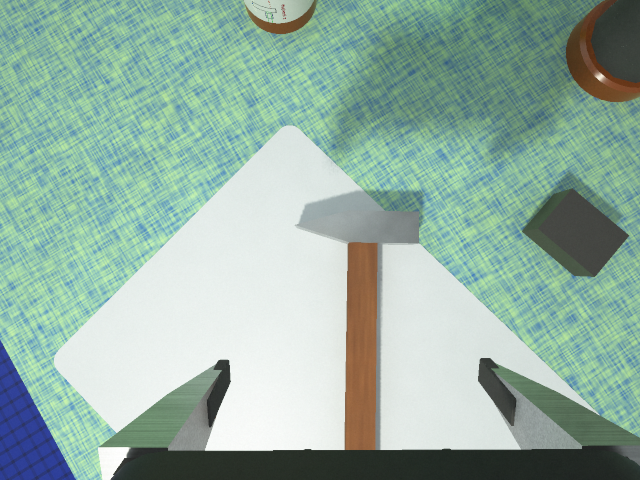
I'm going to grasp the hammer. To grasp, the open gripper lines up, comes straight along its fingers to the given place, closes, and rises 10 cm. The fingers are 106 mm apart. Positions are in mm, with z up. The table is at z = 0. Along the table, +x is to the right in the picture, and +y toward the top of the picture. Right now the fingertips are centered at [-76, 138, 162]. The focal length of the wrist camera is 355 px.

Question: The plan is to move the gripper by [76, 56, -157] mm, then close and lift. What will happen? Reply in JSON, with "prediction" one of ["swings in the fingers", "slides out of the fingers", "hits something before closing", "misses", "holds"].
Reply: {"prediction": "hits something before closing"}

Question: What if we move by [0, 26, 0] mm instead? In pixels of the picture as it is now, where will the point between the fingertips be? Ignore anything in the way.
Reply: [353, 308]

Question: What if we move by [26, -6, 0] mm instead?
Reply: [416, 385]

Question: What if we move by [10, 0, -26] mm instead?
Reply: [369, 354]

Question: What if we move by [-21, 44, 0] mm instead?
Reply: [305, 267]
